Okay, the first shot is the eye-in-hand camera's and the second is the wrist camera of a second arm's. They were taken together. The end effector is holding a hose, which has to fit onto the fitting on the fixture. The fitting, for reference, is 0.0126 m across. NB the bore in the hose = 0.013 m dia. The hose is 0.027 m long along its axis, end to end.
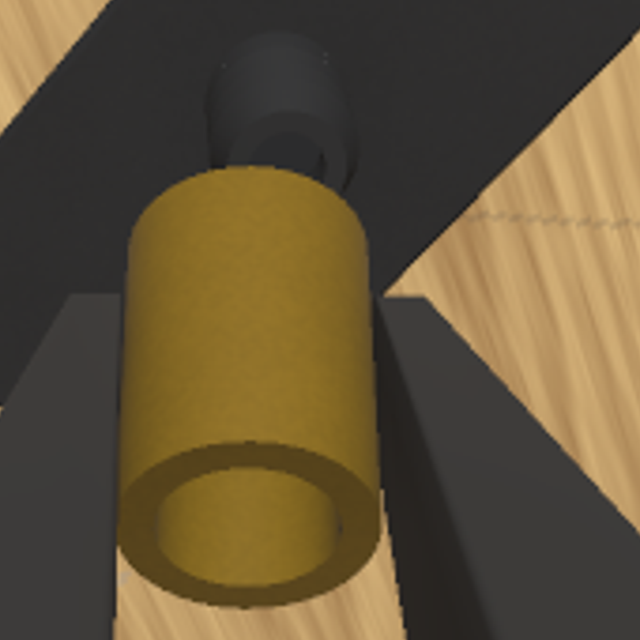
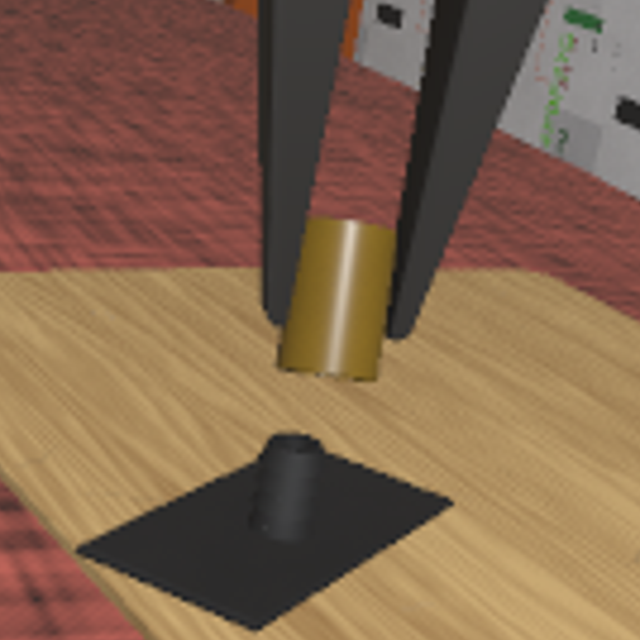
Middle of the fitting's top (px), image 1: (287, 168)
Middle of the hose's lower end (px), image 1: (247, 255)
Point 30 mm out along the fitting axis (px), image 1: (314, 323)
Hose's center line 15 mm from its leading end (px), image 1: (247, 399)
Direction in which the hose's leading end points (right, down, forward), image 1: [0.05, -0.79, 0.61]
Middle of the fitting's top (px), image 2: (296, 442)
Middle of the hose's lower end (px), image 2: (326, 376)
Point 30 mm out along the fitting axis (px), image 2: (325, 283)
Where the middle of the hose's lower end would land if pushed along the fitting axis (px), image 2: (314, 439)
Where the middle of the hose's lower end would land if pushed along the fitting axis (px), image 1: (240, 197)
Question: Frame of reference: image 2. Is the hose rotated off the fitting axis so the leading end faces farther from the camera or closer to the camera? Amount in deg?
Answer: 20° closer
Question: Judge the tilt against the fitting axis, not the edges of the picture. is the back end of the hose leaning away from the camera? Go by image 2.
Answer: yes
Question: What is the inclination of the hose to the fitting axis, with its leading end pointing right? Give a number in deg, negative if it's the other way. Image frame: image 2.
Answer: 3
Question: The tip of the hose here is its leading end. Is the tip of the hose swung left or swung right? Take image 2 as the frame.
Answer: It's swung right.
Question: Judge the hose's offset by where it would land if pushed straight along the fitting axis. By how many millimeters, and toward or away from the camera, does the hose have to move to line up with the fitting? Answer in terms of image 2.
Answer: 3.3 mm toward the camera.
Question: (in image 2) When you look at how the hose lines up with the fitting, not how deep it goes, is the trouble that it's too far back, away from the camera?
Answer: Yes
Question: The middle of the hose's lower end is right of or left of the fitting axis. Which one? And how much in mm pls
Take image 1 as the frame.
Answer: 4.1 mm left
